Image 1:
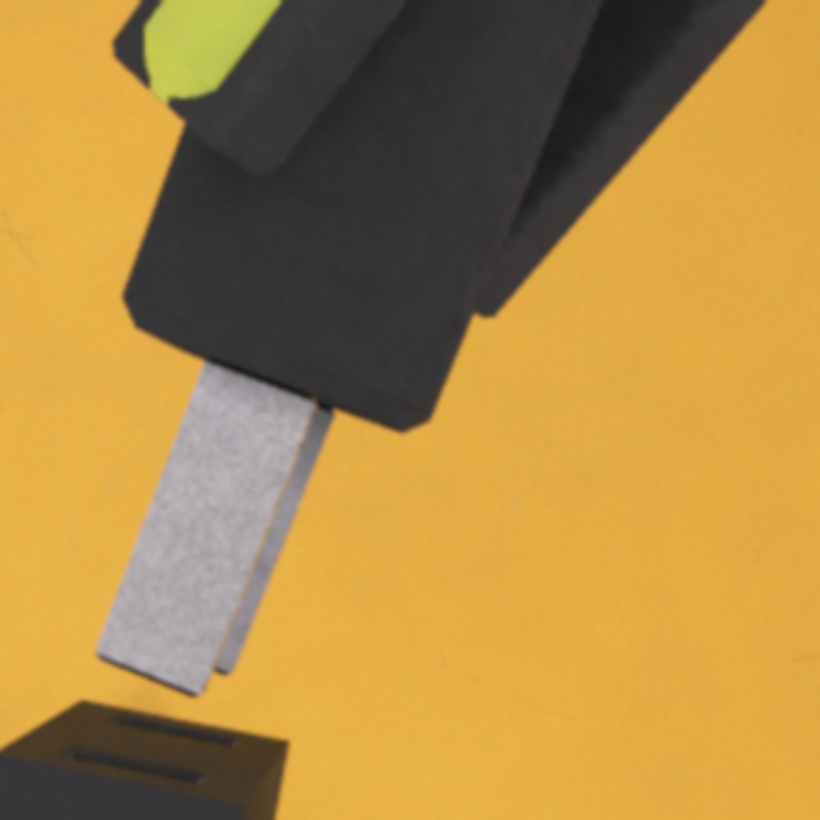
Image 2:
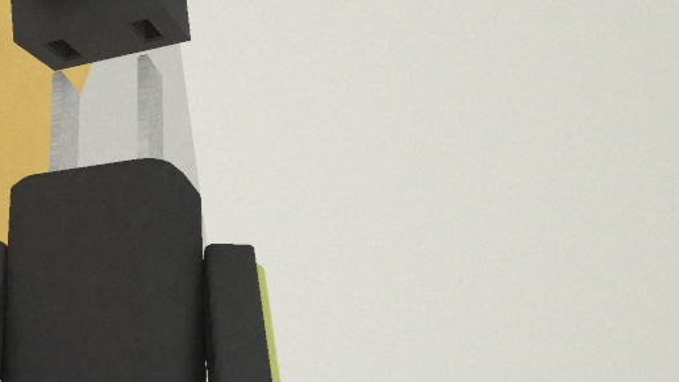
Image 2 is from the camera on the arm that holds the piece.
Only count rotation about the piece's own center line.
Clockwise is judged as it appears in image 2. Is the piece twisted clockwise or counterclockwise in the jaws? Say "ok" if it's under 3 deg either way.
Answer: counterclockwise
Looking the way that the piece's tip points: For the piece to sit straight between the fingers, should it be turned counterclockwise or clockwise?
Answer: clockwise
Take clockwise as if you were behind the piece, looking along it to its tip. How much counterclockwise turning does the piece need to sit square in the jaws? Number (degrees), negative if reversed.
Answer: -22
